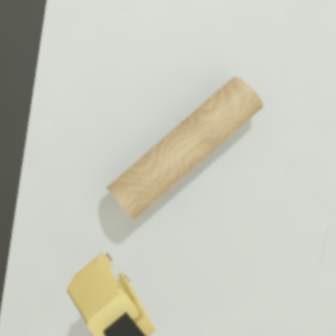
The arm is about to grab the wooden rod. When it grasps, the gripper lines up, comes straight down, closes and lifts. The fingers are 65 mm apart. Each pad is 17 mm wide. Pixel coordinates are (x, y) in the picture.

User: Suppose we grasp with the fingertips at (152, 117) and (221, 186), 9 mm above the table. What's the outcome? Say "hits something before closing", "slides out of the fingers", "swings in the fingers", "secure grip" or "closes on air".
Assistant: secure grip
